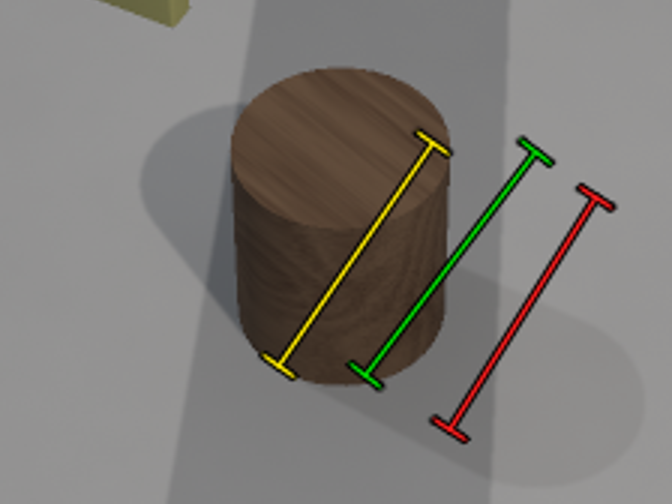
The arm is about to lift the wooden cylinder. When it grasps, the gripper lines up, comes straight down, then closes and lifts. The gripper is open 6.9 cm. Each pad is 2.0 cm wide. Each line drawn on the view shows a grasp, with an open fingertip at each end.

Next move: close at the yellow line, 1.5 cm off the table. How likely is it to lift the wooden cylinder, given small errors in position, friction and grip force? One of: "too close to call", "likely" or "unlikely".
likely
